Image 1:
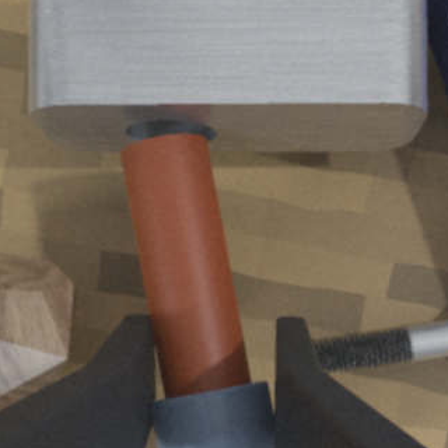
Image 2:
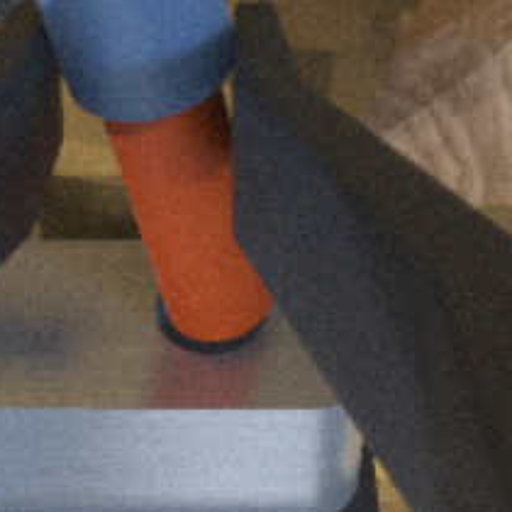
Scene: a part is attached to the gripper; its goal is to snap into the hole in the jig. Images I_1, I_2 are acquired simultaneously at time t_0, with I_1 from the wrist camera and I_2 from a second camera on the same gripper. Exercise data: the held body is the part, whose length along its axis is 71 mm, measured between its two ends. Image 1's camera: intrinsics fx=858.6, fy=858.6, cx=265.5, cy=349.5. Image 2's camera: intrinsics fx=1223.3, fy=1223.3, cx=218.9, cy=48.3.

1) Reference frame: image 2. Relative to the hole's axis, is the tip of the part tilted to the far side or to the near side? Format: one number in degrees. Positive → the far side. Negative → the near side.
-1
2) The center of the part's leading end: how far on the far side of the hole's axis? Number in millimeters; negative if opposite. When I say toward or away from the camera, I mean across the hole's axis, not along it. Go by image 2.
0
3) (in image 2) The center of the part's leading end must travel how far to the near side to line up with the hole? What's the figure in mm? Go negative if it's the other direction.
0
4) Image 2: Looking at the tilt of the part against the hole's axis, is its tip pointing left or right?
Right
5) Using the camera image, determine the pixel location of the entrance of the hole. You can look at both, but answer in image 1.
(171, 133)
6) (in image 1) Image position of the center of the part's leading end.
(163, 148)
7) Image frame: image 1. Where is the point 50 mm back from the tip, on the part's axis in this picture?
(211, 406)
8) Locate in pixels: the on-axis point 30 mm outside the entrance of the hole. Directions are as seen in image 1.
(171, 290)
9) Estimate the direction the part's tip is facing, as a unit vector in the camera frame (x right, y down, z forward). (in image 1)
[-0.18, -0.98, 0.02]
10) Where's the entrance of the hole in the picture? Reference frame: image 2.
(210, 308)
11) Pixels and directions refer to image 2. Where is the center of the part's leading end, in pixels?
(219, 297)
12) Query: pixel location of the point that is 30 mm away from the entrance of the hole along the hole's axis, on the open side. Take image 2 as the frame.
(207, 170)
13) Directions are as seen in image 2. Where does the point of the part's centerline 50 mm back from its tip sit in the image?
(146, 48)
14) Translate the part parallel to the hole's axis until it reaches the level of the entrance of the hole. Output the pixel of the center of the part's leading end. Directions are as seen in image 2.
(219, 309)
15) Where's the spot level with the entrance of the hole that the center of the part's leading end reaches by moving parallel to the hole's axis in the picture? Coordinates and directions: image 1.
(163, 133)
